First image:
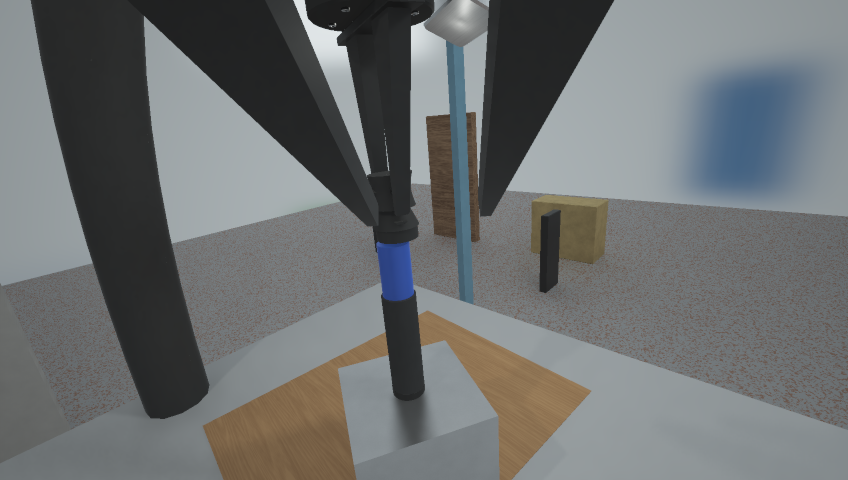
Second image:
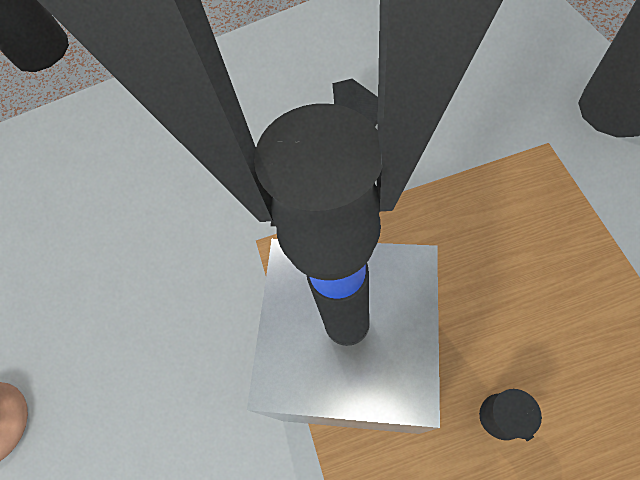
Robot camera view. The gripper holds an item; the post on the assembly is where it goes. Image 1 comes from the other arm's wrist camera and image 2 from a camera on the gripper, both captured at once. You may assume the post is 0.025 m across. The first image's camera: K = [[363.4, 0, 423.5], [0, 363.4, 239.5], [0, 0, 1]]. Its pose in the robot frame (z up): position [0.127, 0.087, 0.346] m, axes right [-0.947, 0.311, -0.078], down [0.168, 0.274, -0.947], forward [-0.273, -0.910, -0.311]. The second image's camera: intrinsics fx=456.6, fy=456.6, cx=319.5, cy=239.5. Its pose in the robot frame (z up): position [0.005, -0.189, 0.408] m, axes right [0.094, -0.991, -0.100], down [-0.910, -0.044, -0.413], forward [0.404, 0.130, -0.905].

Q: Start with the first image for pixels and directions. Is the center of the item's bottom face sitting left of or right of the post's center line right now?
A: right
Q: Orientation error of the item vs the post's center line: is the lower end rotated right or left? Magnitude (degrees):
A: 1° right
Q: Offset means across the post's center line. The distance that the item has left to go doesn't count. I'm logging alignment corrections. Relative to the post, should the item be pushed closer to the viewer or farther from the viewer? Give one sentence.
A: It should be pushed closer to the viewer.
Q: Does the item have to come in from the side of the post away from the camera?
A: Yes
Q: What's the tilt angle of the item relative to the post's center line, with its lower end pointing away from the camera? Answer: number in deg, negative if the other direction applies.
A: -1
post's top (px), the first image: (392, 242)
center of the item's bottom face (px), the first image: (398, 237)
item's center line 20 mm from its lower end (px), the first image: (394, 212)
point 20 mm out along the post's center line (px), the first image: (389, 216)
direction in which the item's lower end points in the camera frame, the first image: [0.10, 0.95, 0.30]
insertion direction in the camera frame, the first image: [0.08, 0.95, 0.31]
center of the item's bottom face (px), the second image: (329, 238)
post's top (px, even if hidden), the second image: (329, 229)
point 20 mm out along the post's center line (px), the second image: (324, 202)
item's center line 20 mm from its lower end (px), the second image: (326, 210)
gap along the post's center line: 2.9 mm
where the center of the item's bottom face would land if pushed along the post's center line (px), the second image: (330, 241)
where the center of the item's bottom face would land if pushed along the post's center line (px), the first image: (398, 241)
